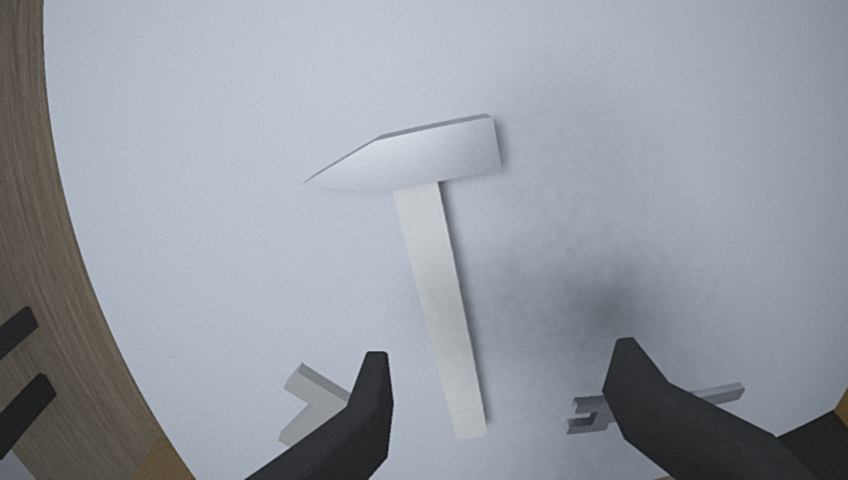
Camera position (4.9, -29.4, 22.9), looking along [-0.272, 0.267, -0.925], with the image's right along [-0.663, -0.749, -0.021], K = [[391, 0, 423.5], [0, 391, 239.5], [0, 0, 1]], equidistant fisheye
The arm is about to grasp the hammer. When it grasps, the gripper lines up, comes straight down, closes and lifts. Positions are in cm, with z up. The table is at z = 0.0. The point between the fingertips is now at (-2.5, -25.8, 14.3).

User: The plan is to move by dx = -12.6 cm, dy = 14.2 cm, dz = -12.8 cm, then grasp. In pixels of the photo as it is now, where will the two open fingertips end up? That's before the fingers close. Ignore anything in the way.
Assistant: (389, 437) and (468, 436)

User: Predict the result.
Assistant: A finger hits the hammer on the way in.
